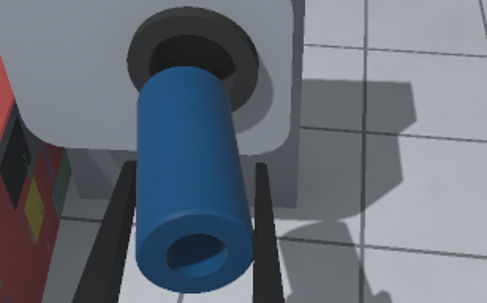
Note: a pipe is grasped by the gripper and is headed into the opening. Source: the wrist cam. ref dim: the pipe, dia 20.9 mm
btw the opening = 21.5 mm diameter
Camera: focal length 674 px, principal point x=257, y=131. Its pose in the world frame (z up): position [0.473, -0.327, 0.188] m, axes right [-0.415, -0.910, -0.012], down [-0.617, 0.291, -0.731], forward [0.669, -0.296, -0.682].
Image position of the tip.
x=183, y=105
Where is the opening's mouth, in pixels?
x=192, y=71
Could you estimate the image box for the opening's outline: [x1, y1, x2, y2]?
[148, 34, 236, 104]
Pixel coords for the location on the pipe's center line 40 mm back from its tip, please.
x=194, y=229
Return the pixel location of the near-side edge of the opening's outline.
x=200, y=36
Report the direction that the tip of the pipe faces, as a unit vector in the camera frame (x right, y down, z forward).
[-0.14, -0.59, 0.80]
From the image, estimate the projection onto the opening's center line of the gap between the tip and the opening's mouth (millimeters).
13.9 mm
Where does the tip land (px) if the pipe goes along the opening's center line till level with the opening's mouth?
x=192, y=68
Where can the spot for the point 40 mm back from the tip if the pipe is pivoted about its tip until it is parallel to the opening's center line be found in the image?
x=151, y=247
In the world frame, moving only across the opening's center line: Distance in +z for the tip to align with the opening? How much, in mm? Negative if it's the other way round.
-0.9
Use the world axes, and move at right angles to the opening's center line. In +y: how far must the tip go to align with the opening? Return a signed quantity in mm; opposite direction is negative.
0.0
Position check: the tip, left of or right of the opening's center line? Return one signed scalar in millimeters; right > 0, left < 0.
-0.2
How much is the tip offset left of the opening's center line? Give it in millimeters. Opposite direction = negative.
0.2
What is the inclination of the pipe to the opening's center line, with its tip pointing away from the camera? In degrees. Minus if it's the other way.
9
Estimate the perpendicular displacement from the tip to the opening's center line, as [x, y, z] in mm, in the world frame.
[0.0, 0.0, -0.9]
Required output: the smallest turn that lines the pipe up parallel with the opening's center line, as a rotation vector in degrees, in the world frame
[-3, -6, -12]
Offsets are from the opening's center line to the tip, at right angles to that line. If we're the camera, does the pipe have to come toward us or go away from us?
away from us
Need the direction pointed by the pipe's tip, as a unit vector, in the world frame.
[0.95, -0.28, -0.11]
